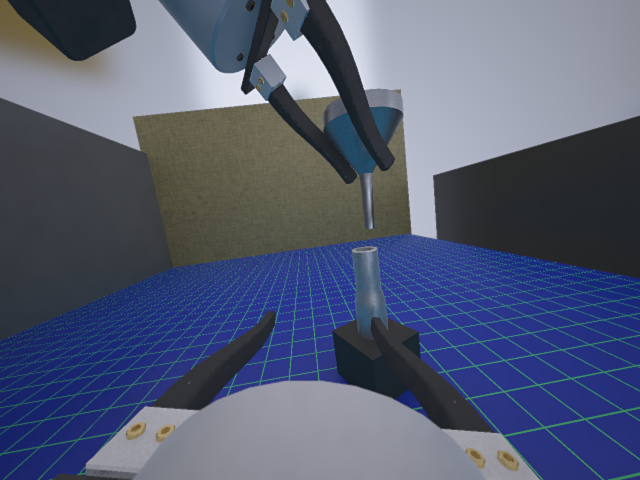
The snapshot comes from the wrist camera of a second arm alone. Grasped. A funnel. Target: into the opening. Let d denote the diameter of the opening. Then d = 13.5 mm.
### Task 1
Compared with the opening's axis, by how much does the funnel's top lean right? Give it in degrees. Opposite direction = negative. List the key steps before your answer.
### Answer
Tip at [369, 228]
50 mm back along its center line: [364, 161]
If it were straight, that would be at [363, 161]
The difference has a component of 1.6 px right
At about 1.4 px/mm, that's 1.6 / 1.4 = 1.1 mm
Its top leans asin(1.1 / 50) = 1° that way, so its tip points left
So: 1
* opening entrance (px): [364, 249]
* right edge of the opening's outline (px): [373, 248]
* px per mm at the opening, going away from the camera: 0.3
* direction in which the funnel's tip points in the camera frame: [0.11, 0.99, 0.12]
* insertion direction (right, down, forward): [0.13, 0.98, 0.13]
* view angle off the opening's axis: 79°
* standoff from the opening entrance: 15.3 mm
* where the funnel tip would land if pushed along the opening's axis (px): [371, 247]
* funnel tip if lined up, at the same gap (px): [362, 229]
